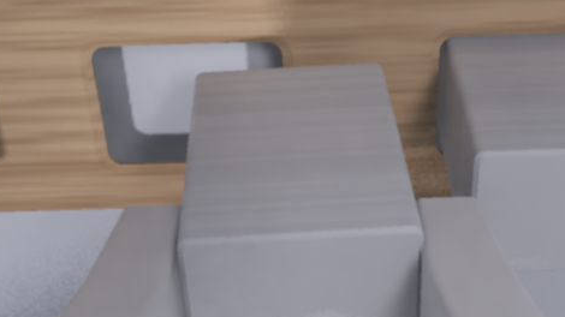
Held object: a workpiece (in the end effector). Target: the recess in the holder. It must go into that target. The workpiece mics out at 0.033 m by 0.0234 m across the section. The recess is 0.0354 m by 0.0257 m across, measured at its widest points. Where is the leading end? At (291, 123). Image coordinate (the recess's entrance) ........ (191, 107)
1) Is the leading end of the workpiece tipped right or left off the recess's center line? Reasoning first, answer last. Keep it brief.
Leading end at (291, 123)
30 mm back along its center line: (298, 219)
If it were straight, that would be at (287, 219)
The difference has a component of 10.4 px right
At about 6.4 px/mm, that's 10.4 / 6.4 = 1.6 mm
Its back end leans asin(1.6 / 30) = 3° that way, so its leading end points left
=> Left
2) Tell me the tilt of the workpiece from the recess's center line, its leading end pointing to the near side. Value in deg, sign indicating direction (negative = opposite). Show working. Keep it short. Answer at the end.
If it were straight, the workpiece would be seen about 30° from end-on
It's seen about 30° from end-on
Its back end leans 30 - 30 = 0°
=> 0
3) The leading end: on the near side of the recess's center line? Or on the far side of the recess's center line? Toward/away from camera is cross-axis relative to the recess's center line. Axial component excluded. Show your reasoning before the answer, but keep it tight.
Leading end at (291, 123), recess at (191, 107)
Gap along the axis ≈ 8.4 mm
Pushed straight in, it lands at (292, 101)
Its miss has a component of 20.2 px to the near side
Scale that way ≈ 4.62 px/mm
Offset = 20.2 / 4.62 = 4.4 mm
=> Near side
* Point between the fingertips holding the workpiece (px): (302, 255)
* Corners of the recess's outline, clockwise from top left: (88, 49), (281, 43), (288, 162), (109, 167)
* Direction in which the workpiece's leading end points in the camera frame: [-0.06, -0.55, 0.83]
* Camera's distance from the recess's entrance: 18.5 cm
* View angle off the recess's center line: 30°
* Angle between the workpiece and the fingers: 5°
